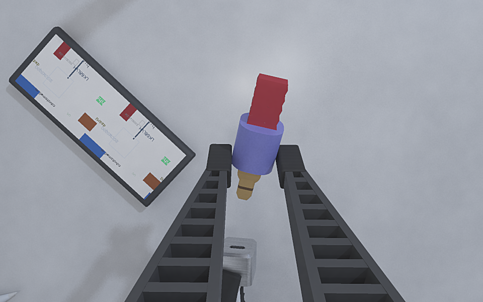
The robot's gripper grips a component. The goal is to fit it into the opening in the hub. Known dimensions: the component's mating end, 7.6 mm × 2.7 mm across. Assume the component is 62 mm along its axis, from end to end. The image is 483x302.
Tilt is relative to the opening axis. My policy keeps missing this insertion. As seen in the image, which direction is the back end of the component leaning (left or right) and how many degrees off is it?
Right, 10 degrees

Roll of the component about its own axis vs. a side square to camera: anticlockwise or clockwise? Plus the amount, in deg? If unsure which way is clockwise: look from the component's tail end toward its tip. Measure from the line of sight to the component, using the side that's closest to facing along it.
Unclear from this view: somewhere between 9° clockwise and 22° anticlockwise. A closer look or another angle would help.

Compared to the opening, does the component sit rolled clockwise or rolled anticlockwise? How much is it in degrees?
Unclear from this view: somewhere between 13° clockwise and 18° anticlockwise. I'd look again from closer, or from another side.

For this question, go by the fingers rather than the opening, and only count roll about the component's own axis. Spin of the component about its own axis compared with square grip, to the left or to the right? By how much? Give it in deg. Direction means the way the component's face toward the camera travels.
Unclear from this view: somewhere between 32° left and 2° left. A closer look or another angle would help.

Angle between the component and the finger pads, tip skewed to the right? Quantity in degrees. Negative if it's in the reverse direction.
-11

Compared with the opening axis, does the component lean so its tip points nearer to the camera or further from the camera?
further

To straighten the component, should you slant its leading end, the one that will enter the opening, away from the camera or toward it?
toward

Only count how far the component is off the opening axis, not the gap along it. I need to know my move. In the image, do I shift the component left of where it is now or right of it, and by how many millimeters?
Left of it, 2.2 mm

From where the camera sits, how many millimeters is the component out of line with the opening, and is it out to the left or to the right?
2.2 mm, to the right

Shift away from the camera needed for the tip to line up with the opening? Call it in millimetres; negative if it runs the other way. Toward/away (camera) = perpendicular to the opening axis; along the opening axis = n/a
1.0

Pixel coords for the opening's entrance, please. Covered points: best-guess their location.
(237, 247)

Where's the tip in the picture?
(242, 198)

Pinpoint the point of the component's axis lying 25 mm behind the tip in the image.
(253, 156)

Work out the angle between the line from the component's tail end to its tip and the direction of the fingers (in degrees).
89°

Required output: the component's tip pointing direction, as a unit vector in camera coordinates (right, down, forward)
[-0.20, 0.84, 0.50]

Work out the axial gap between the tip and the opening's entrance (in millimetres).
25.7 mm

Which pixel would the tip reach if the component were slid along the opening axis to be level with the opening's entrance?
(241, 247)
